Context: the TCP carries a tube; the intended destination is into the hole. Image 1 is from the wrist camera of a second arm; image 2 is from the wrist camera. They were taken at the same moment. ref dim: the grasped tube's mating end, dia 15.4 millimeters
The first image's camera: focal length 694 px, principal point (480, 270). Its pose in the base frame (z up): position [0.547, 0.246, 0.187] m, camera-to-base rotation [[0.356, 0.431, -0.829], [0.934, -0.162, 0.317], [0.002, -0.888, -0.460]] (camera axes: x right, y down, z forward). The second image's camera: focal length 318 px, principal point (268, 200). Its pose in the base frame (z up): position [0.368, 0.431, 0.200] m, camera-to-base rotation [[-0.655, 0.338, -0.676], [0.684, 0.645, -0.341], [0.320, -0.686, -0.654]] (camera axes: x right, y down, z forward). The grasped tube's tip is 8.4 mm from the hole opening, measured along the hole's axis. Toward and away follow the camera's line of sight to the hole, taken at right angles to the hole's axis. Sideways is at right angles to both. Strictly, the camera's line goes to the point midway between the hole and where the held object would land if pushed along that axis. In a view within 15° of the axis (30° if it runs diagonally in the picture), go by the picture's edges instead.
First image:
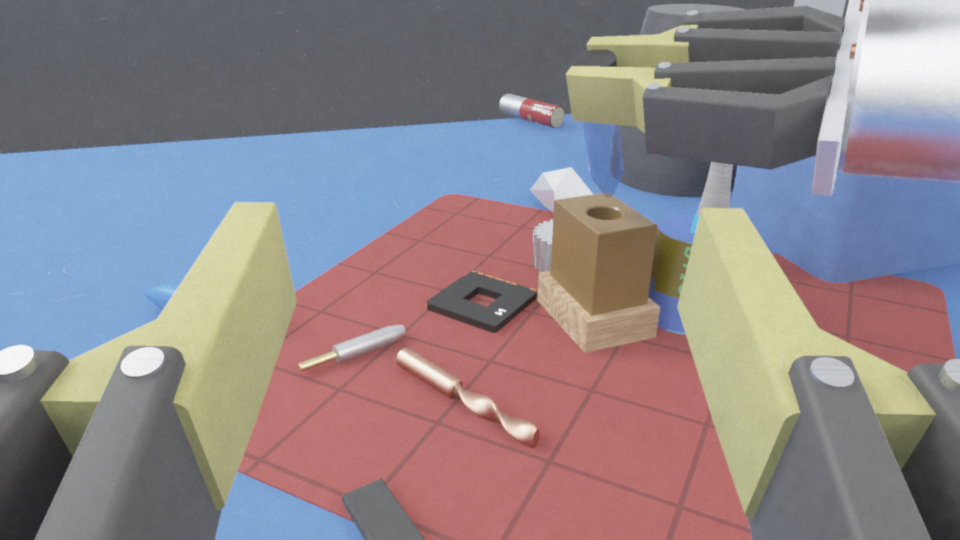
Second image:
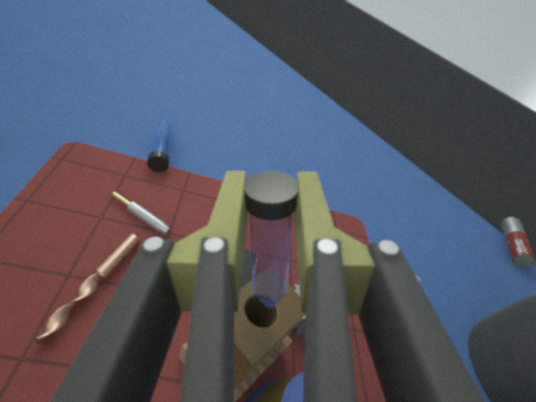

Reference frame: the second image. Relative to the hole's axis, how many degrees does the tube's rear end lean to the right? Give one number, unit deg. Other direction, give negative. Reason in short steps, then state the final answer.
Tip at (269, 304)
50 mm back along its center line: (270, 227)
If it were straight, that would be at (313, 240)
The difference has a component of 42.8 px to the left
At about 2.7 px/mm, that's 42.8 / 2.7 = 15.9 mm
Its rear end leans asin(15.9 / 50) = 19° that way, so its tip points to the right
Final answer: -19
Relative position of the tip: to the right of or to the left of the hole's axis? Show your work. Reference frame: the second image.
Tip at (269, 304), hole at (261, 310)
Gap along the axis ≈ 8.4 mm
Pushed straight in, it lands at (264, 312)
Its miss has a component of 3.5 px to the right
Scale that way ≈ 2.07 px/mm
Offset = 3.5 / 2.07 = 1.7 mm
Final answer: Right
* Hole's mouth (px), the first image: (604, 212)
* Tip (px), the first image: (609, 195)
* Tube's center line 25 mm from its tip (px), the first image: (603, 150)
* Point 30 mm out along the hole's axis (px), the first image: (610, 151)
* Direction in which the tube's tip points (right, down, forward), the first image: [0.22, 0.73, 0.65]
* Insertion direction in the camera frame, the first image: [0.00, 0.89, 0.46]
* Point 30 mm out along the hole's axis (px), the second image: (283, 278)
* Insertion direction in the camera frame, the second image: [-0.32, 0.69, 0.65]
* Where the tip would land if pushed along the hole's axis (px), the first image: (607, 211)
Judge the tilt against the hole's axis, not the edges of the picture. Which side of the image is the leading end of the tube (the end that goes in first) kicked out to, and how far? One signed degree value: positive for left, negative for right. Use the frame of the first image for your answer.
-10°
